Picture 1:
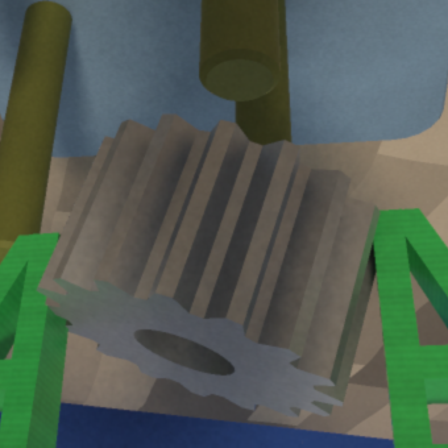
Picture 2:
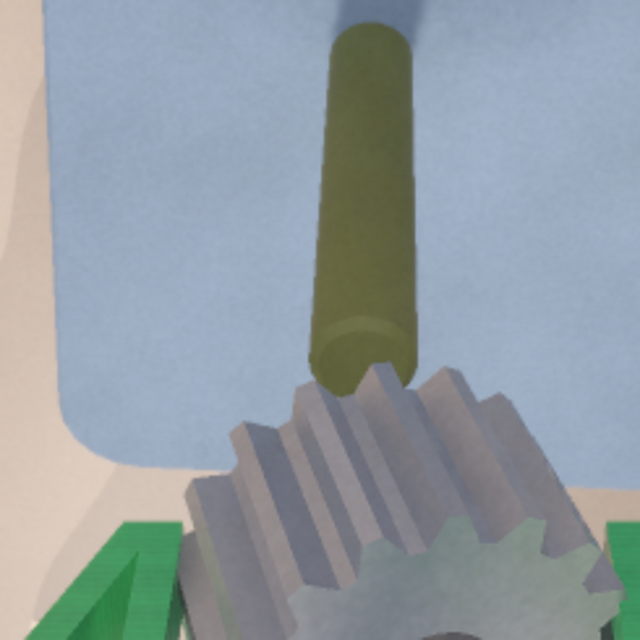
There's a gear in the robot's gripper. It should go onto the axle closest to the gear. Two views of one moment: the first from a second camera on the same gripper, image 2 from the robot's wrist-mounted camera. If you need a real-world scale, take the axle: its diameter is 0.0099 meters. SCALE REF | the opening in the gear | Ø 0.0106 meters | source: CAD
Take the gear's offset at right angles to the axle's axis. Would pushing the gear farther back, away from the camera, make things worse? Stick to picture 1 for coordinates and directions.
No

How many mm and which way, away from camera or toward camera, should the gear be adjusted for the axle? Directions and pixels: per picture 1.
2 mm away from the camera.

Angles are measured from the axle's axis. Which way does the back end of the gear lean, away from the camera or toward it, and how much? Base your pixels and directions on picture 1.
Away from the camera, 5 degrees.

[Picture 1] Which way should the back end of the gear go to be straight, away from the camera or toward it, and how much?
Toward the camera, 5 degrees.

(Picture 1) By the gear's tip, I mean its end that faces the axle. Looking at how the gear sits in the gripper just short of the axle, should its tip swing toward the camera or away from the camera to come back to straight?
Its tip should swing 5° away from the camera.

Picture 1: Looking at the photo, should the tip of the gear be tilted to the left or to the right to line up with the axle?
To the left.

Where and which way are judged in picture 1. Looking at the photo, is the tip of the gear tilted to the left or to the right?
To the right.

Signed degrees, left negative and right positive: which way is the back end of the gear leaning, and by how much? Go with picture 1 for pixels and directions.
-17°
